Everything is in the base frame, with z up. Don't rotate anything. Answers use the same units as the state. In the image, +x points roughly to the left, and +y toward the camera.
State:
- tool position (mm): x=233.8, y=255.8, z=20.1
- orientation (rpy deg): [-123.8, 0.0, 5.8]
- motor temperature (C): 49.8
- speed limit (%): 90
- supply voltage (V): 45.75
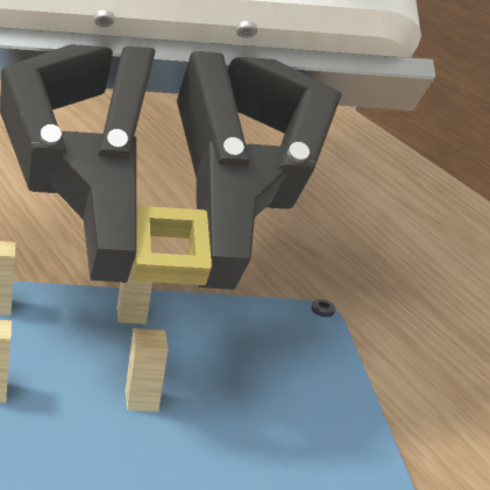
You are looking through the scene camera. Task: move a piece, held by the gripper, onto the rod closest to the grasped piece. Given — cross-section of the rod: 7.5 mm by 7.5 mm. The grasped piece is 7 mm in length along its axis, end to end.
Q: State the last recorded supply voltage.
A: 45.75 V
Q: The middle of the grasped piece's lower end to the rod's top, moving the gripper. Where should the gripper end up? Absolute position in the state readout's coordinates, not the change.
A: x=235.0, y=255.9, z=-3.1
